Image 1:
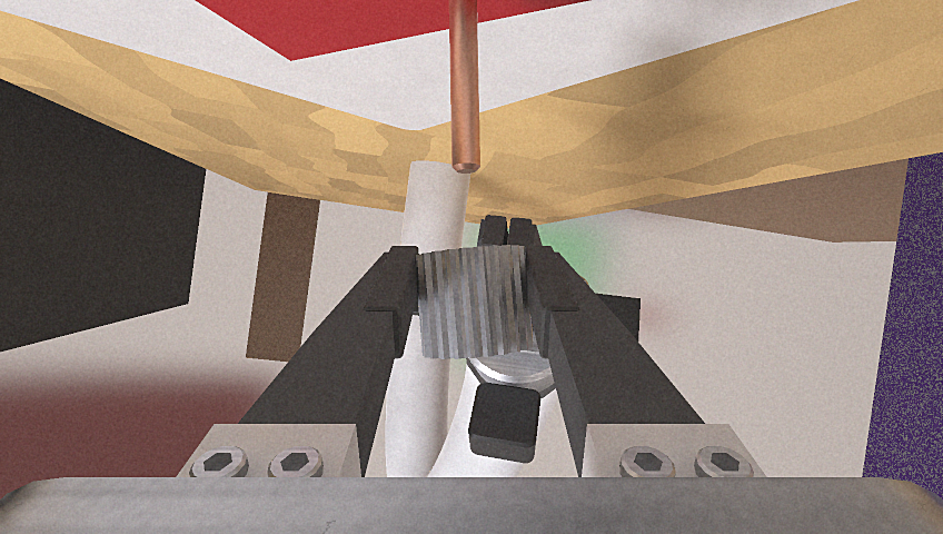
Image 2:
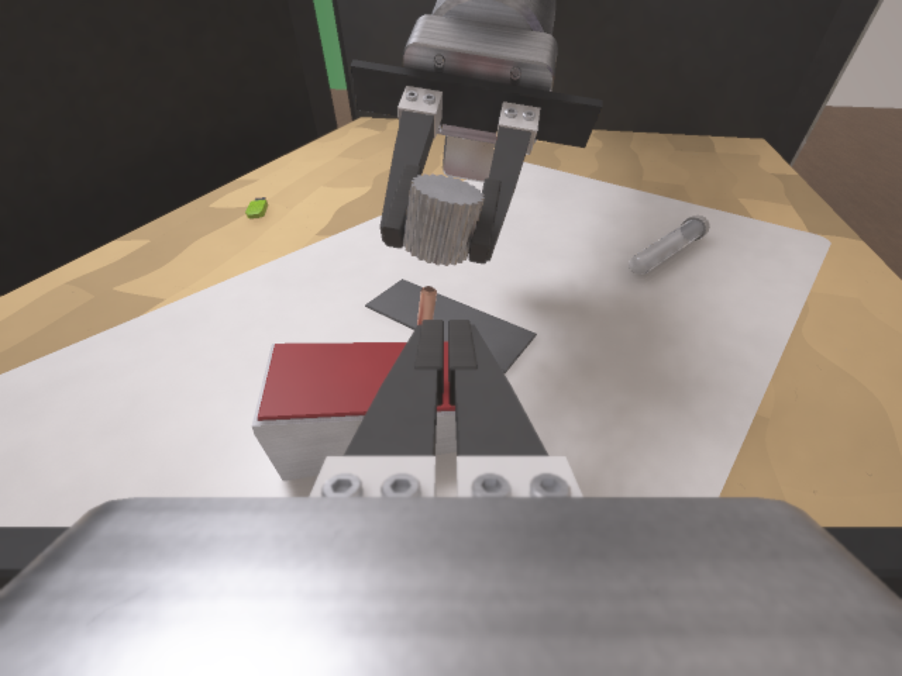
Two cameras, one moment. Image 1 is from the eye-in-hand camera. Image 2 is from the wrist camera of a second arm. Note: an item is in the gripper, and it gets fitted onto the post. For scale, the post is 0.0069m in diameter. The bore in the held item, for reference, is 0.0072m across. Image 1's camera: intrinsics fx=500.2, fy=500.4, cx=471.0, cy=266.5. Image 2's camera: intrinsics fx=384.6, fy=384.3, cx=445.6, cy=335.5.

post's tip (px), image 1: [466, 171]
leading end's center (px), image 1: [469, 251]
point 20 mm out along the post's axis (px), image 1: [467, 254]
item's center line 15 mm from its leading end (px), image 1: [475, 314]
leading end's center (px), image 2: [435, 247]
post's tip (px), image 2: [429, 288]
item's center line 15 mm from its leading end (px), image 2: [443, 211]
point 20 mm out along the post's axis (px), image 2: [435, 245]
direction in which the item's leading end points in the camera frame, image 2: [-0.21, 0.74, 0.64]
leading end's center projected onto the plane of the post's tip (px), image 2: [430, 289]
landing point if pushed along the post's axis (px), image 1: [467, 171]

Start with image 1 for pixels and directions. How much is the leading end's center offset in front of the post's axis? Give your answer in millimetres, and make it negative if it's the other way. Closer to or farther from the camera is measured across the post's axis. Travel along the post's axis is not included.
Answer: -0.1

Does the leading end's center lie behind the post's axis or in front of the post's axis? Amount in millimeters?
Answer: 0.1 mm behind

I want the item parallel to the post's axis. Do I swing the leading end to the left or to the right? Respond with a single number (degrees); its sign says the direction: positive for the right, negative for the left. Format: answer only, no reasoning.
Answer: 4.0

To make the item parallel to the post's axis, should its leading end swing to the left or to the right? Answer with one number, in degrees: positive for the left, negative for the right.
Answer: -4.0

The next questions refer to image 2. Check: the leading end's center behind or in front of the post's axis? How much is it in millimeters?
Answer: 0.2 mm in front
